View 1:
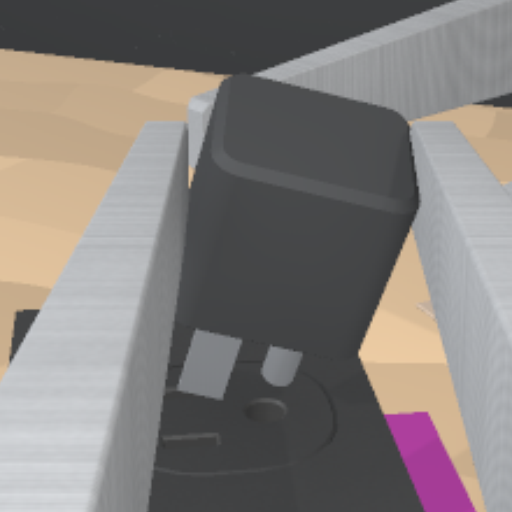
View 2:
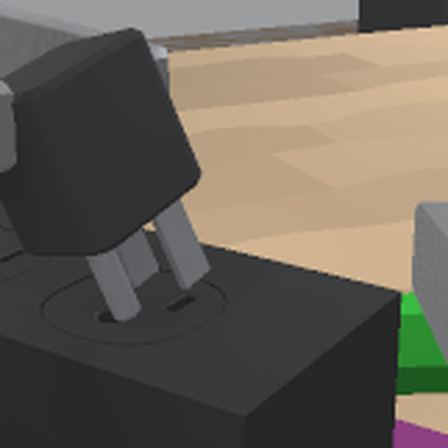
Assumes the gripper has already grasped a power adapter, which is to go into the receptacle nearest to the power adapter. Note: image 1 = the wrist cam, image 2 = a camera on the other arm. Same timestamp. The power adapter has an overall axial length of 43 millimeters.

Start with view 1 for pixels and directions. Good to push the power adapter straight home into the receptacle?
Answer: Not yet. Swing the power adapter's top 14 degrees left and 17 degrees away from the camera, pivoting on its tip. Roll it 8 degrees counterclockwise, as seen from its top. Shift the power adapter 2.0 mm left and 5.9 mm towards the camera. Then slide it straight in.
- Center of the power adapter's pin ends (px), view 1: [237, 367]
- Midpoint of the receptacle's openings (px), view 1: [223, 413]
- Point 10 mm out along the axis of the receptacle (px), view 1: [223, 349]
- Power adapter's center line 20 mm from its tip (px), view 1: [273, 265]
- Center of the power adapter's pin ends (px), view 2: [151, 296]
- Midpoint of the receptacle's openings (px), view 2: [133, 303]
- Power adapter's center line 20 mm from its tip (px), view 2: [104, 191]
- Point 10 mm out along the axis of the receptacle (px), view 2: [133, 249]
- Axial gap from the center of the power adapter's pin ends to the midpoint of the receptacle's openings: 3.8 mm
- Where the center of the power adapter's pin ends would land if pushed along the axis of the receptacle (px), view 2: [151, 316]
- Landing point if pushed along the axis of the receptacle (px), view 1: [237, 390]
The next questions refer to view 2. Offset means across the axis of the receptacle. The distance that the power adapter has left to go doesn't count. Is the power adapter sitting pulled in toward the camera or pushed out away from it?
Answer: Pulled in toward the camera, 5.5 mm.
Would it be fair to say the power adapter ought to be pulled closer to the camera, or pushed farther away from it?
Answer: pushed
